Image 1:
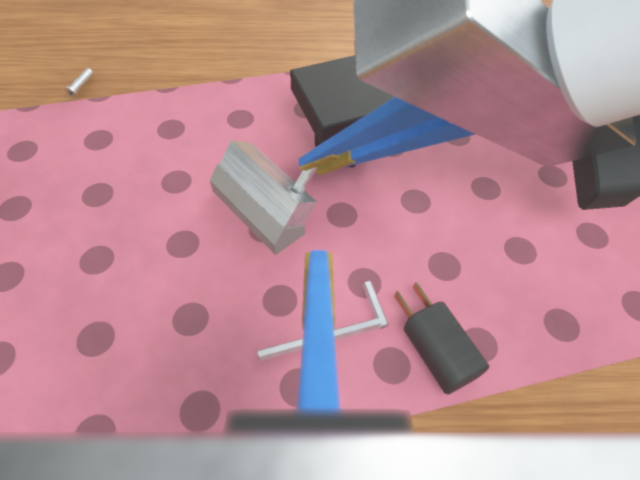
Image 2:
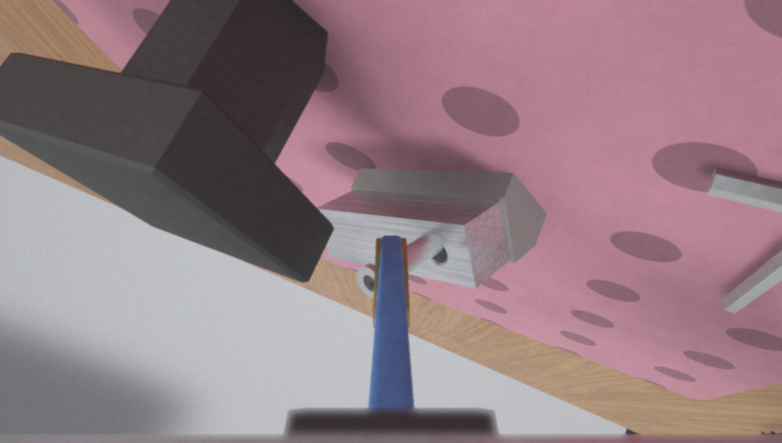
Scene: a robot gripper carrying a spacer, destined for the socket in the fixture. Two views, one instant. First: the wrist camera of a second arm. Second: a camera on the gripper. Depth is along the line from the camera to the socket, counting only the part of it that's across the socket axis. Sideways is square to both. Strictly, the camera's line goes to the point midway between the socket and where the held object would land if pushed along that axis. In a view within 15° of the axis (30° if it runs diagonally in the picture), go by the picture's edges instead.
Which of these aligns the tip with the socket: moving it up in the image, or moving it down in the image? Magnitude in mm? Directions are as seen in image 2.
Down, 3.0 mm

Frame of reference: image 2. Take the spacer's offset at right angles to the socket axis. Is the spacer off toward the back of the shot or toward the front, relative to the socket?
Toward the front

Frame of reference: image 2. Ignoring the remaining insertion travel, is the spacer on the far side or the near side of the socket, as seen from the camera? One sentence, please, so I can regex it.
It is on the near side.
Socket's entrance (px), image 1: [294, 190]
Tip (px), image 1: [298, 189]
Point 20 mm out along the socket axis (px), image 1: [310, 162]
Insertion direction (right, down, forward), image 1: [-0.48, 0.77, 0.42]
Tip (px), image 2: [433, 242]
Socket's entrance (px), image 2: [436, 252]
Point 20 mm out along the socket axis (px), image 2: [389, 284]
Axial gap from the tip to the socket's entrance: 0.2 mm
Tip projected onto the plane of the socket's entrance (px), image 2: [433, 241]
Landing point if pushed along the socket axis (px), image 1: [298, 190]
